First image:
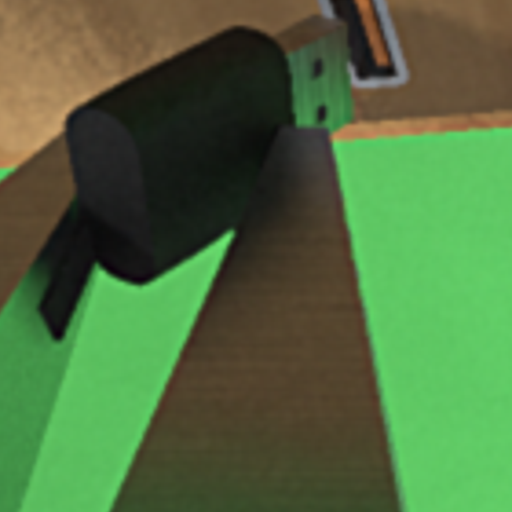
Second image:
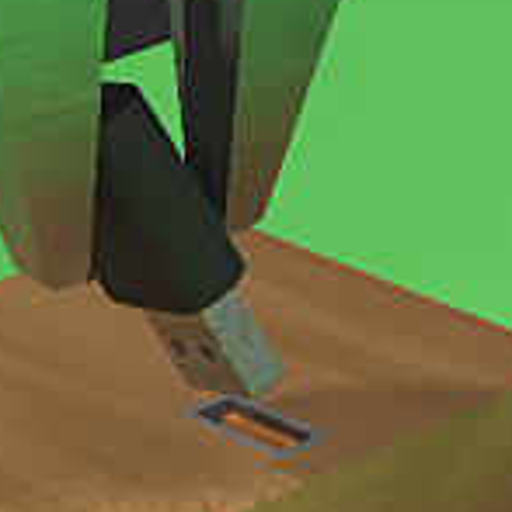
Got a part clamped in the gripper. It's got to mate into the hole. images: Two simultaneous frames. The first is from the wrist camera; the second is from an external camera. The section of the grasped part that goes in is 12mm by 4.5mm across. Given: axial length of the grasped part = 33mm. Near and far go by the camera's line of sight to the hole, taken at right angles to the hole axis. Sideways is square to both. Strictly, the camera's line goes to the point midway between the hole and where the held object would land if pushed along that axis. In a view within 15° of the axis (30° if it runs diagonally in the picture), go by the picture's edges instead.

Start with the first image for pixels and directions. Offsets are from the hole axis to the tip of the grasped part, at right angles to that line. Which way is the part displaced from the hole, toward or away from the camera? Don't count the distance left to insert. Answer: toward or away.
away

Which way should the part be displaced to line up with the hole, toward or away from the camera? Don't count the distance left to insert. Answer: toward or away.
toward

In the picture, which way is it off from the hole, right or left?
left

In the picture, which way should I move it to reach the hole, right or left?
right

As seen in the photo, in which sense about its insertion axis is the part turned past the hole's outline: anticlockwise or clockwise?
clockwise

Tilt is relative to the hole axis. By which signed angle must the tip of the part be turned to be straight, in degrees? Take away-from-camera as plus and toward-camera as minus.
-5.4°

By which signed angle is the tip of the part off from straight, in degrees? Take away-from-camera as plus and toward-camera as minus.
+5.4°

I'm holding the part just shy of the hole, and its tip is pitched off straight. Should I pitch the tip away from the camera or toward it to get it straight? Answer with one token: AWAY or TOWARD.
TOWARD

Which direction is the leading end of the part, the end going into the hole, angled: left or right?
right

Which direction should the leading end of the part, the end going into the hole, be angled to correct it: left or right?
left
